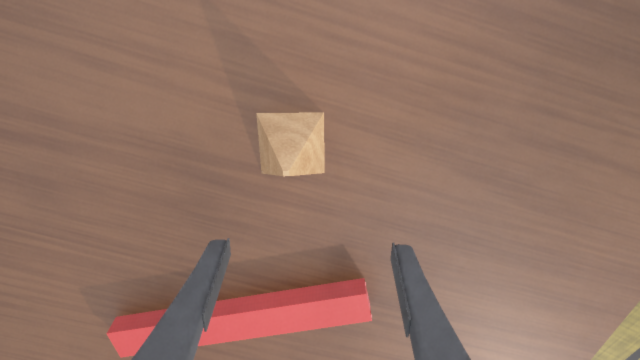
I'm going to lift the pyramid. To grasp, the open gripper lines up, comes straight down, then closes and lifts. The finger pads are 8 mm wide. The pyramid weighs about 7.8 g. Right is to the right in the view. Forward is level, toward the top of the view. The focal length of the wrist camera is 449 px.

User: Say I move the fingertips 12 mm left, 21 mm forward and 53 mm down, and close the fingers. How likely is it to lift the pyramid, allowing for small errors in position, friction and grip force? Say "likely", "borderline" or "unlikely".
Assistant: borderline
